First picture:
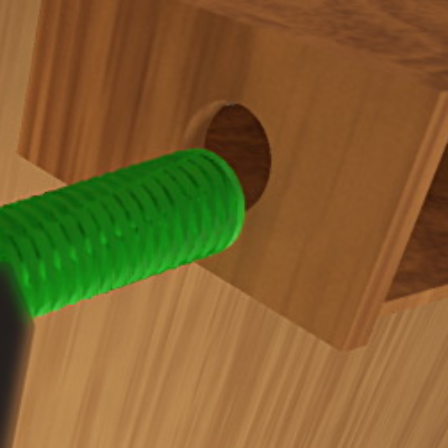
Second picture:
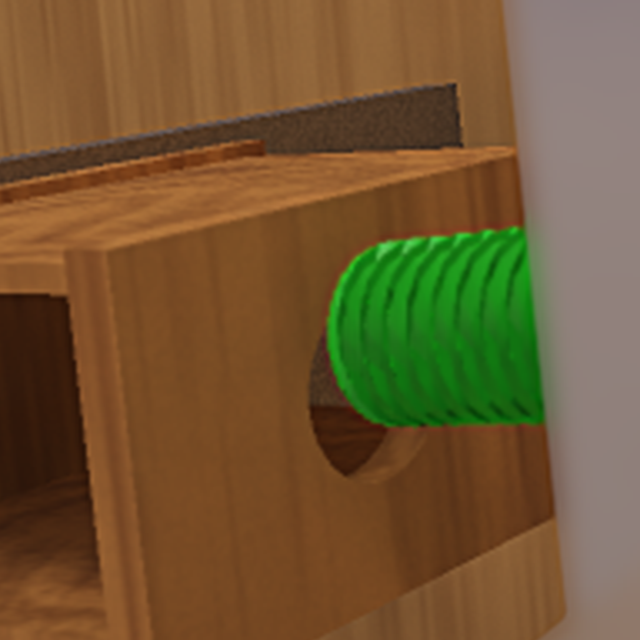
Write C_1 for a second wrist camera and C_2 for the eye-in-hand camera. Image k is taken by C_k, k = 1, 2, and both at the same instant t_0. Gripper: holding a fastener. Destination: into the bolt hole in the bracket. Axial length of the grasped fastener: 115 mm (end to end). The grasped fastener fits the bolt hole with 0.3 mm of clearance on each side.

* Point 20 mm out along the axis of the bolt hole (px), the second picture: (524, 391)
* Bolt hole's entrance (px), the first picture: (223, 159)
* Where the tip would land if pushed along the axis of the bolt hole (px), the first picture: (224, 196)
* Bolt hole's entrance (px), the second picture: (376, 385)
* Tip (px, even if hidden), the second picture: (391, 334)
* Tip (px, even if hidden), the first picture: (203, 200)
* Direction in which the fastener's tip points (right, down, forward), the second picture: [-0.83, 0.12, 0.54]
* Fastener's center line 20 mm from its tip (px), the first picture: (117, 228)
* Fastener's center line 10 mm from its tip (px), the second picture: (462, 329)

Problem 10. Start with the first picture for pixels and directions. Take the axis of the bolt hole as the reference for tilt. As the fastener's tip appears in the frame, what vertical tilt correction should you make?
Tip tilted down

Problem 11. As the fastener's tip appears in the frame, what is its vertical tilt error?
Tip tilted up
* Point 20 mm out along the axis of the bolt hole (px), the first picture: (137, 175)
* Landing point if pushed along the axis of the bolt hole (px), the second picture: (355, 333)

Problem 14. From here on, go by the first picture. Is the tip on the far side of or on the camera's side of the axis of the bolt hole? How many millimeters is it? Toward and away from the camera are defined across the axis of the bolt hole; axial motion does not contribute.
1 mm to the far side

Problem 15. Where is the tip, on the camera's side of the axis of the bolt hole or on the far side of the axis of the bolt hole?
Far side
